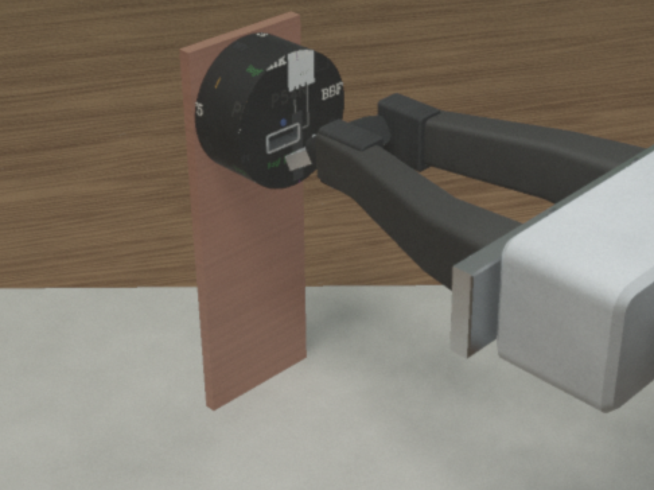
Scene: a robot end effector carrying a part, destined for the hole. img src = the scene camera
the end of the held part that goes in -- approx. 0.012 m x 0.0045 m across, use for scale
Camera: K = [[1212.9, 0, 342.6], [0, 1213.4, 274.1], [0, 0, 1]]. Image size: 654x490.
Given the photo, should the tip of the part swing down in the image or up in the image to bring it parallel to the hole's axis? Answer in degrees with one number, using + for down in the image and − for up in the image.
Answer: -24
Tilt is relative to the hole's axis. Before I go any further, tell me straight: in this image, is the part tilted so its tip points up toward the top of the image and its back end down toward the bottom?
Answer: No
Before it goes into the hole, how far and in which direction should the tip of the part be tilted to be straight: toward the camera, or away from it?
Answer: 20° toward the camera
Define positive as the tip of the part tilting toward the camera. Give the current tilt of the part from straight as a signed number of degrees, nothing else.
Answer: -20
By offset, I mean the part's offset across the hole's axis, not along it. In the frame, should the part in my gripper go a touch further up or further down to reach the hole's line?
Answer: up
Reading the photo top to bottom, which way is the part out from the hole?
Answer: Toward the bottom
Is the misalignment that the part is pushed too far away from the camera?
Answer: Yes
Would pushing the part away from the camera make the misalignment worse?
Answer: Yes
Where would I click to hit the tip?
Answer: (301, 157)
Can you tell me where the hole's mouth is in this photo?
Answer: (283, 138)
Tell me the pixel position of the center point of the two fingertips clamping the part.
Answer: (358, 136)
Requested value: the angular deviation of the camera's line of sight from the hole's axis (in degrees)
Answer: 48 degrees
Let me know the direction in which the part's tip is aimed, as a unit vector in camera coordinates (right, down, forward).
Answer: [-0.60, 0.11, 0.79]
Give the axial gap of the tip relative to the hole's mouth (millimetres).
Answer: 6.3 mm
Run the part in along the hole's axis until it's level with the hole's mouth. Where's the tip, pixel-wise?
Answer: (287, 150)
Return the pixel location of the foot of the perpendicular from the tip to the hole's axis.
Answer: (297, 144)
